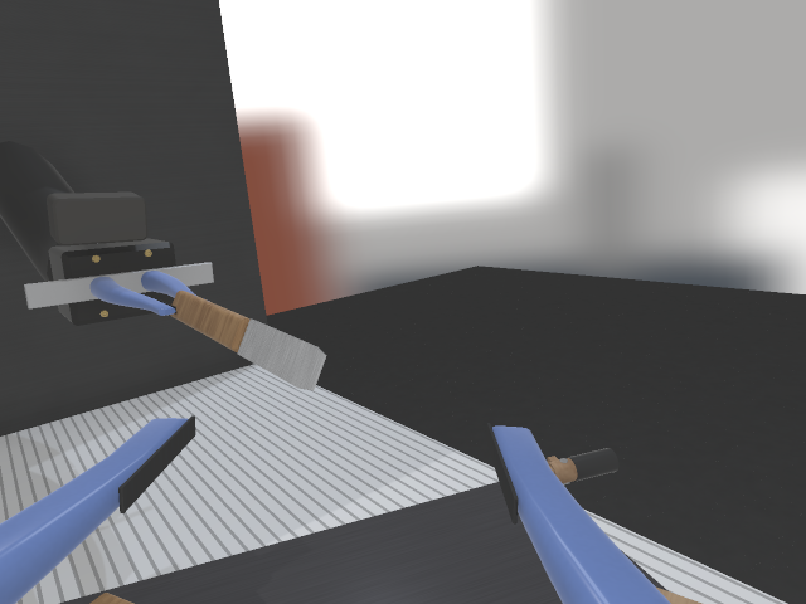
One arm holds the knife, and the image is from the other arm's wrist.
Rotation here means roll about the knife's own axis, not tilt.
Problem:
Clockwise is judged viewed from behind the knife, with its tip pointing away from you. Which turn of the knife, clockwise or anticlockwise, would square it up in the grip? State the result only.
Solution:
Clockwise
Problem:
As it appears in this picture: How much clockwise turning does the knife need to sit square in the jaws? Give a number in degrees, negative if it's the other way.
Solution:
-27
